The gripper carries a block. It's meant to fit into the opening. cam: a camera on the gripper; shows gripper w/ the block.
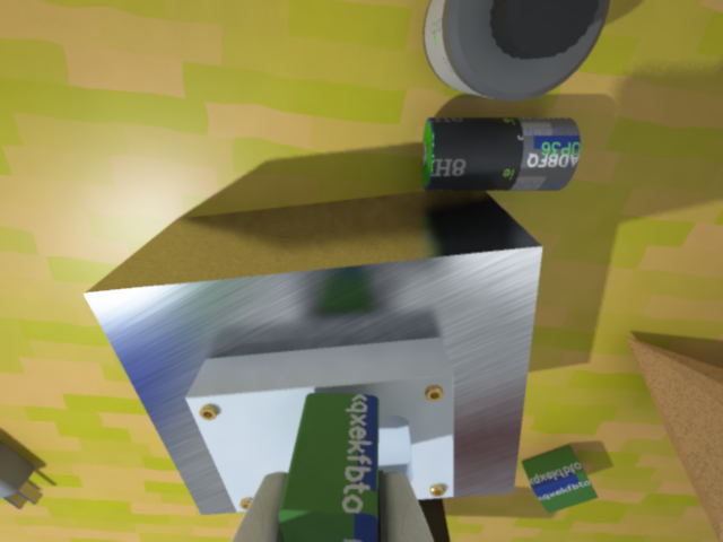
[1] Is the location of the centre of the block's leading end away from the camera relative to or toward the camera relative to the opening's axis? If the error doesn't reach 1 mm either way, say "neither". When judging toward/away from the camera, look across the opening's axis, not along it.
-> Toward
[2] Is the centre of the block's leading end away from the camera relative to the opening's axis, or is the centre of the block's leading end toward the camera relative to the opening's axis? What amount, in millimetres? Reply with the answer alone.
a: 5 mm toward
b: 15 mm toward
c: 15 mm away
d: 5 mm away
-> b
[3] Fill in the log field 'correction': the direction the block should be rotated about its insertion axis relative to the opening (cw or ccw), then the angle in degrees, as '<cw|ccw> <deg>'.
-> ccw 7
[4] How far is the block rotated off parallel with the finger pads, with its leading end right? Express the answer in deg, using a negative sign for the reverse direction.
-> +3
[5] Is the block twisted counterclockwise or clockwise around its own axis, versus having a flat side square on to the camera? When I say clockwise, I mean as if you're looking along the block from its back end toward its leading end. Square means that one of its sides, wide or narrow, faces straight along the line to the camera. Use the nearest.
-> Counterclockwise
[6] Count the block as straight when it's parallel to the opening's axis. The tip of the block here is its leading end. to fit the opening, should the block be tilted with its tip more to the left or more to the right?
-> left
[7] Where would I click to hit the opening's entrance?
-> [372, 455]
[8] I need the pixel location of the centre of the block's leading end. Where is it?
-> [343, 429]
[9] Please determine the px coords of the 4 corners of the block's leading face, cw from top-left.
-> [305, 391], [379, 394], [377, 463], [311, 459]
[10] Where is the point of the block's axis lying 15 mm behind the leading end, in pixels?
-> [337, 479]
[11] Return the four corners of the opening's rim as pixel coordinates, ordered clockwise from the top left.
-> [325, 421], [408, 414], [414, 485], [340, 490]
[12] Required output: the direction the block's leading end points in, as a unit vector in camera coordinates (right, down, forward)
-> [0.05, -0.48, 0.88]
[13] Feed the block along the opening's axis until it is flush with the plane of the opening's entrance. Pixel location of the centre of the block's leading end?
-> [343, 421]
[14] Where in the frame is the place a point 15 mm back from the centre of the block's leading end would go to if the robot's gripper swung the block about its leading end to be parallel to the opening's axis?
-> [340, 479]
